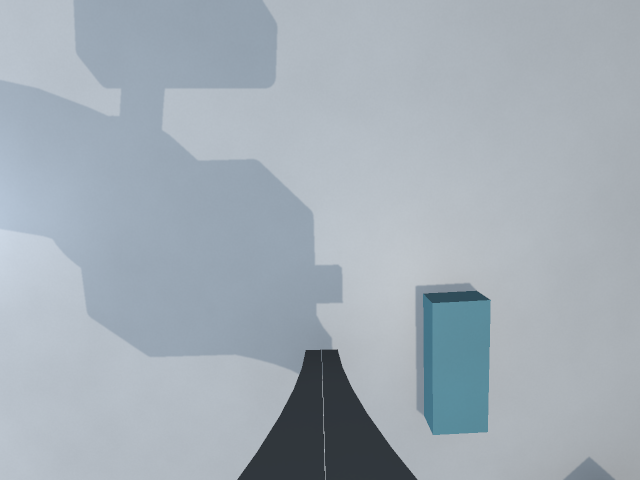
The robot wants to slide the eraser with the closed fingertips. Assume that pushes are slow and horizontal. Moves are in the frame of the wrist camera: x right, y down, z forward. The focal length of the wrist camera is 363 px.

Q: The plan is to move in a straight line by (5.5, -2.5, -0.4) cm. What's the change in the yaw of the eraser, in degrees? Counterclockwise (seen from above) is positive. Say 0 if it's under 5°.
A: -32
